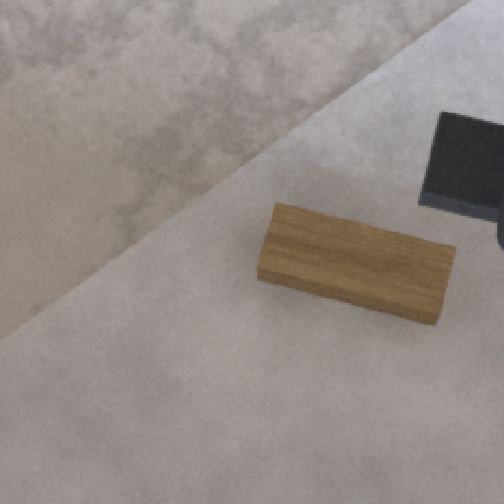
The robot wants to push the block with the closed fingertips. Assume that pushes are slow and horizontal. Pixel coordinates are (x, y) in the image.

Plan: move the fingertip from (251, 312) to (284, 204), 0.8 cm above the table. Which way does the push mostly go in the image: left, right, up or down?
up

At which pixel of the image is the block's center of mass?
(354, 263)

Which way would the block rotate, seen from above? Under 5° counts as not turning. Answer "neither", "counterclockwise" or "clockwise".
clockwise
